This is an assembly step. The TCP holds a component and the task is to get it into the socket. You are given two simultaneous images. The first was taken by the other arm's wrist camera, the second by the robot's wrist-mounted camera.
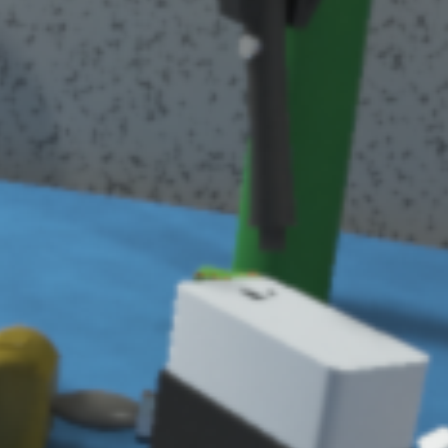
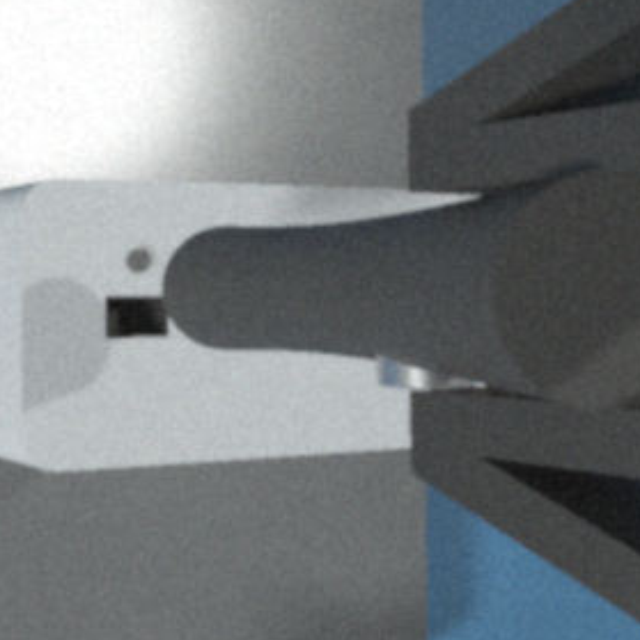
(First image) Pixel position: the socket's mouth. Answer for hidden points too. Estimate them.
(252, 295)

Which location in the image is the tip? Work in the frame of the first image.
(272, 251)

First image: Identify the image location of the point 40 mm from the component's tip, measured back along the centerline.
(265, 40)

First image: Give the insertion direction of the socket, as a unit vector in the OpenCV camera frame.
[-0.07, 0.94, 0.35]

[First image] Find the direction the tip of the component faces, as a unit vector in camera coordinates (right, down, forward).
[0.04, 0.99, 0.13]

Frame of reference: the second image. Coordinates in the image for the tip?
(209, 287)

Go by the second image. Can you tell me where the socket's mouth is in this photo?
(137, 316)

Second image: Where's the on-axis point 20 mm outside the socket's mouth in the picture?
(271, 320)

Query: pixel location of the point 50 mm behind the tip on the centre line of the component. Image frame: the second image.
(545, 290)

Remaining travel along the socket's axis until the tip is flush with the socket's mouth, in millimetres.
9.0 mm

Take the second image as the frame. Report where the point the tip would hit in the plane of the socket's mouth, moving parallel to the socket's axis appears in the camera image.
(154, 288)

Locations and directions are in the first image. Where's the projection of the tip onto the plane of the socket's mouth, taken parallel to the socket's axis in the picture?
(266, 296)

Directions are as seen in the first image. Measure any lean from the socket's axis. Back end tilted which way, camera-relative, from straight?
Away from the camera.

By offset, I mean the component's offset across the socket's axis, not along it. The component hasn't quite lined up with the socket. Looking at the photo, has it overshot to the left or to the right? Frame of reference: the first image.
It has overshot to the right.
